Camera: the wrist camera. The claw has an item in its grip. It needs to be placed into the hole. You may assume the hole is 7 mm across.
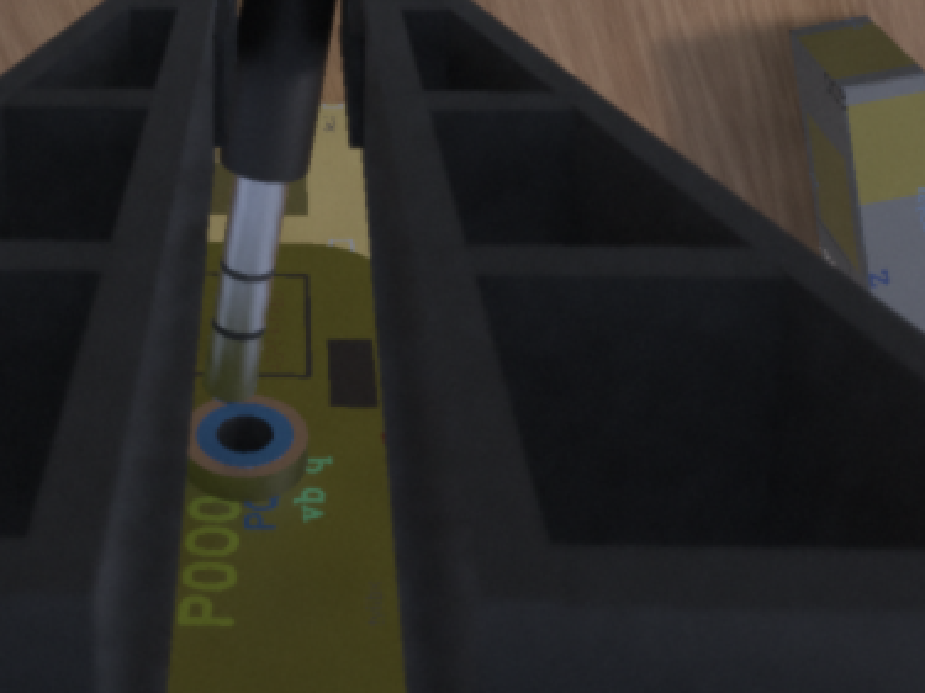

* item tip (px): [227, 391]
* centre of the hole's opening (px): [244, 434]
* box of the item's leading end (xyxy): [209, 380, 246, 404]
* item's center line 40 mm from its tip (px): [276, 78]
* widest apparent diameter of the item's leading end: 38 px
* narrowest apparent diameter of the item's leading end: 23 px
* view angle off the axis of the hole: 53°
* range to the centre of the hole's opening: 18.7 cm
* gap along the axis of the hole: 6.7 mm
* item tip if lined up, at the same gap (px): [245, 384]
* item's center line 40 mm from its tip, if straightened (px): [228, 75]
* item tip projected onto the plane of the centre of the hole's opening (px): [227, 441]
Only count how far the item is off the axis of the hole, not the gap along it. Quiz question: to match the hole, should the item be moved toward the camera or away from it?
Away from it
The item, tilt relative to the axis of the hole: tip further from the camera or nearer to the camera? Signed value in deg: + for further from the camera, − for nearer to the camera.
0
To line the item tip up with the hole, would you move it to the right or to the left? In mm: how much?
right, 2.0 mm
